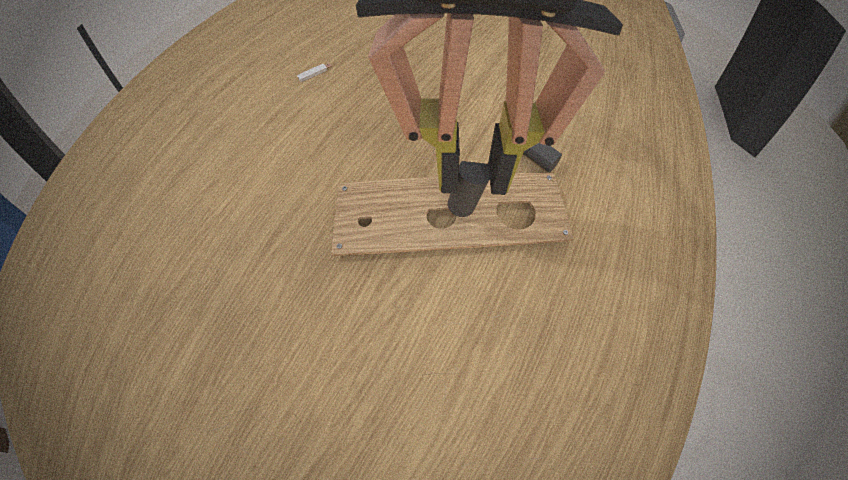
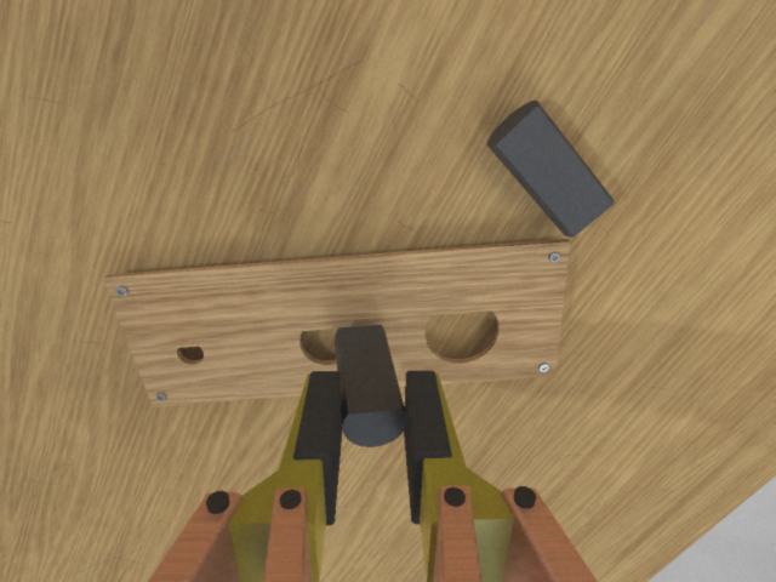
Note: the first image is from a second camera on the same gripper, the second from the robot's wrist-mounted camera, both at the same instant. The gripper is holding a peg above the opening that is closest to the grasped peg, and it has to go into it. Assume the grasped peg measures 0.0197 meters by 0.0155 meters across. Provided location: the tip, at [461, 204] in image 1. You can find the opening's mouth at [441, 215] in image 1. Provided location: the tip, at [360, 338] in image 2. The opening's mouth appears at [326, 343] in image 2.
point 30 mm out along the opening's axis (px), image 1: [441, 190]
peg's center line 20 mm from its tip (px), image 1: [467, 190]
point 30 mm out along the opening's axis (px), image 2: [317, 391]
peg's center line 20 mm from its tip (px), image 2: [366, 373]
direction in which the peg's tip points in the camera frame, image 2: [-0.16, -0.52, 0.84]
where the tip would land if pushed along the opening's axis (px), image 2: [360, 330]
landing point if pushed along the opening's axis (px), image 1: [460, 208]
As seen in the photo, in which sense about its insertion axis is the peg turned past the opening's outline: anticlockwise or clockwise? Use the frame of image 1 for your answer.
clockwise
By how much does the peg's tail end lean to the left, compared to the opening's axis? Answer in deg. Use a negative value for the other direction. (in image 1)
-7.7
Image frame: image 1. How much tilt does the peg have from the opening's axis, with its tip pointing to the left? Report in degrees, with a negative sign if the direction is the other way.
7.7
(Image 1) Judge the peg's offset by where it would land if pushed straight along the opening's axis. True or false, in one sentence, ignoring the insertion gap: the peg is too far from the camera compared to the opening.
True, it is too far from the camera.
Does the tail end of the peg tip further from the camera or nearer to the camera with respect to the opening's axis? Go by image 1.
nearer
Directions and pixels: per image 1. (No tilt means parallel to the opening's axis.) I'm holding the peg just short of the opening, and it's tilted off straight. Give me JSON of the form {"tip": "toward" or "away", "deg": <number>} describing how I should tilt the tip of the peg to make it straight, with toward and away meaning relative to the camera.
{"tip": "toward", "deg": 5.1}
